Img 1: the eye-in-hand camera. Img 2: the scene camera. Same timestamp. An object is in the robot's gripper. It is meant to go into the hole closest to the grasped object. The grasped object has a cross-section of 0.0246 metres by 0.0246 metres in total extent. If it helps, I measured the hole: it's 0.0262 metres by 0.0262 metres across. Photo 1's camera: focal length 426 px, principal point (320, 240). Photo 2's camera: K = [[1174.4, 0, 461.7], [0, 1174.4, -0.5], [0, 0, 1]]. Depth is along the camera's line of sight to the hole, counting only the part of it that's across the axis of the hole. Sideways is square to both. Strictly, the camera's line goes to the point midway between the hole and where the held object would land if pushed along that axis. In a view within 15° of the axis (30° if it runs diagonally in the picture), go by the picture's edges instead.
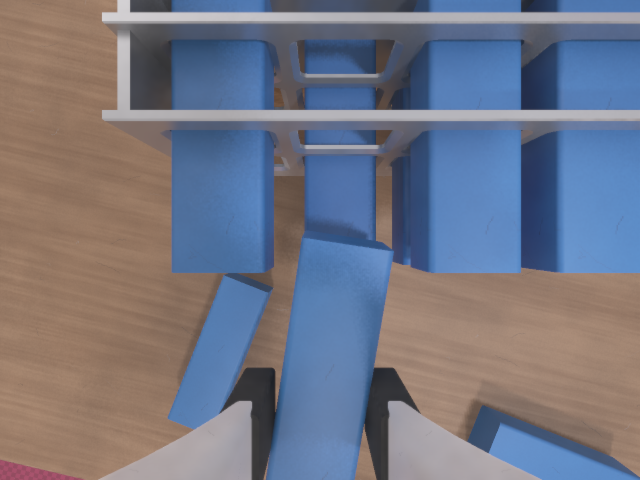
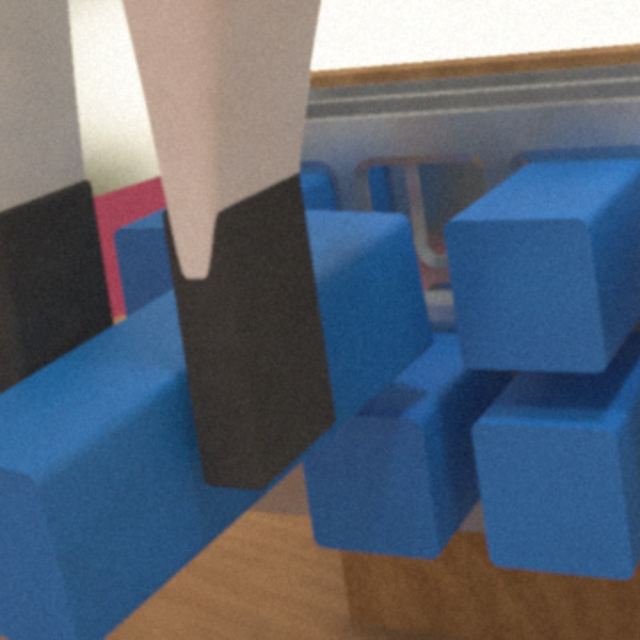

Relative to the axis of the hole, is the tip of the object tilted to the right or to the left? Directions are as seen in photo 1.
Right
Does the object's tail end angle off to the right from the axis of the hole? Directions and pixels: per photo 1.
No
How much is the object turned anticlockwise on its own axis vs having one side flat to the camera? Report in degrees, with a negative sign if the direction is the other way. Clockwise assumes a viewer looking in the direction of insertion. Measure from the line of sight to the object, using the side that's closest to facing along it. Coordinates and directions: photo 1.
-4
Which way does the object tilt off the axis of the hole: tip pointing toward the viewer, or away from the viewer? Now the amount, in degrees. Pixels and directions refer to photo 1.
5° toward
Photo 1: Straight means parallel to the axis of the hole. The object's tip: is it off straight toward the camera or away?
Toward, by 5°.
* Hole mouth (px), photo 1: (343, 143)
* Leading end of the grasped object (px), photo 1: (345, 239)
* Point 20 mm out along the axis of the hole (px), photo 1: (343, 212)
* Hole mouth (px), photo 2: (427, 230)
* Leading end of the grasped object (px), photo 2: (364, 277)
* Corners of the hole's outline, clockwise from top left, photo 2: (360, 168), (479, 162), (497, 295), (378, 294)
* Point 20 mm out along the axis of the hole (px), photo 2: (381, 263)
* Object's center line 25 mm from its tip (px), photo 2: (272, 345)
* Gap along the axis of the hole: 27.8 mm
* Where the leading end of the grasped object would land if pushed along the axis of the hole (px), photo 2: (430, 230)
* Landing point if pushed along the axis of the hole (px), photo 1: (345, 143)
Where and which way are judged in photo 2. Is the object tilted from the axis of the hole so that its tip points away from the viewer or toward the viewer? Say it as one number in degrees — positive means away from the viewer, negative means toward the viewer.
-10
